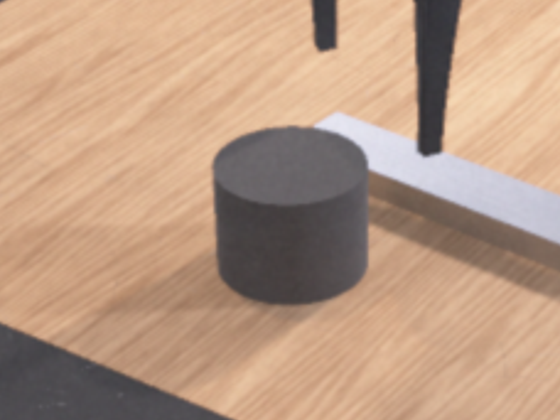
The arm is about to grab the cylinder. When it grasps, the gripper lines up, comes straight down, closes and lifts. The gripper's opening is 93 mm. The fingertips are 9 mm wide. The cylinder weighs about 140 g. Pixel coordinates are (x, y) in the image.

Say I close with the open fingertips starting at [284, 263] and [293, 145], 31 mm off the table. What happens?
It's held firmly, and lifts cleanly.
